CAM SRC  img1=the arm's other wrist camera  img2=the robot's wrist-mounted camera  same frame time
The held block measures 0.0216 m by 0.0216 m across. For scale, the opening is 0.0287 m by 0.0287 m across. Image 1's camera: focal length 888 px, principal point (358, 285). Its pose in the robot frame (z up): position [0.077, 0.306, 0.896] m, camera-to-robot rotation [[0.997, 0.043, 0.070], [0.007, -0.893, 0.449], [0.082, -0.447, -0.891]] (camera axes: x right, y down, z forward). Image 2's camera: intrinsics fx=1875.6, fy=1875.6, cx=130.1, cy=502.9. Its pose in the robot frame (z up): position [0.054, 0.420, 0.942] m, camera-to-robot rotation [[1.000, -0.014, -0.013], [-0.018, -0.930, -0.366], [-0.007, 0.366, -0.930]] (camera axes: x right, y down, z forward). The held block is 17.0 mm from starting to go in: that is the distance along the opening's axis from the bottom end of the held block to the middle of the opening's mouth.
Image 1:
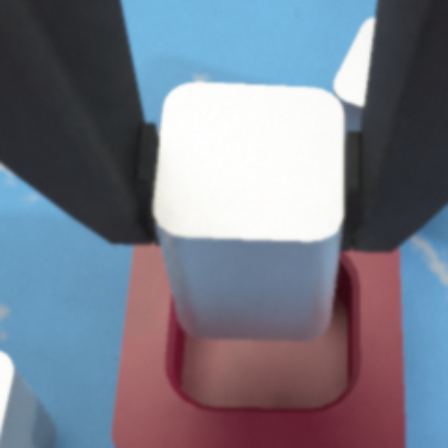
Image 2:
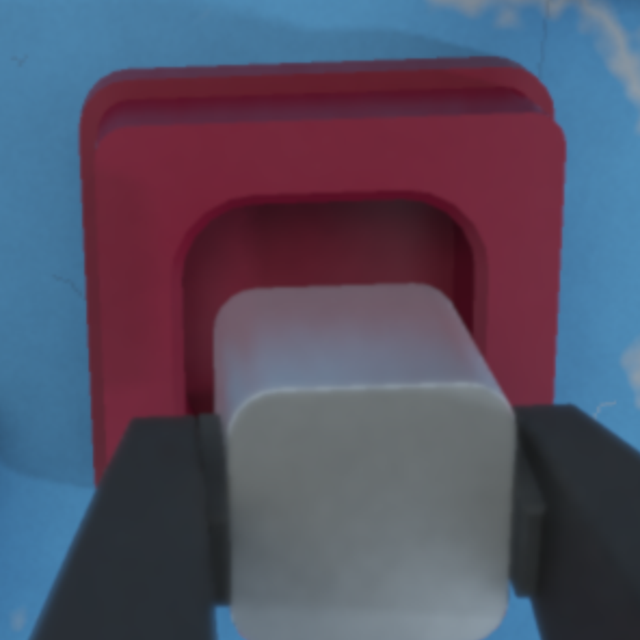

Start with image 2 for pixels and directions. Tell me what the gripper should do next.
It's lined up and straight, so push it straight in.
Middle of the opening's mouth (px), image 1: (265, 320)
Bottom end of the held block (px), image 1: (256, 272)
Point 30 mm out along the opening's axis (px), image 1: (262, 227)
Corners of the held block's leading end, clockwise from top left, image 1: (187, 206), (331, 211), (330, 342), (175, 338)
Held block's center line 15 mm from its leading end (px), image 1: (254, 219)
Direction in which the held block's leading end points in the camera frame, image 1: [-0.08, 0.45, 0.89]
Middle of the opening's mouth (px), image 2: (329, 347)
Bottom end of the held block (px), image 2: (334, 401)
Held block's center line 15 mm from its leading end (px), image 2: (351, 458)
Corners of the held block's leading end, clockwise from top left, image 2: (213, 289), (457, 281), (450, 509), (217, 515)
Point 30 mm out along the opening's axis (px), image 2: (361, 450)
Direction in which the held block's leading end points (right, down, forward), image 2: [0.01, -0.37, 0.93]
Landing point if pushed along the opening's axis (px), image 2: (318, 347)
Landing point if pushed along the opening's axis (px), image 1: (258, 320)

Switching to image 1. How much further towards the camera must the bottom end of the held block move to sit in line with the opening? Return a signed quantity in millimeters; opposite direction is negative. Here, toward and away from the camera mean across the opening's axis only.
0.1
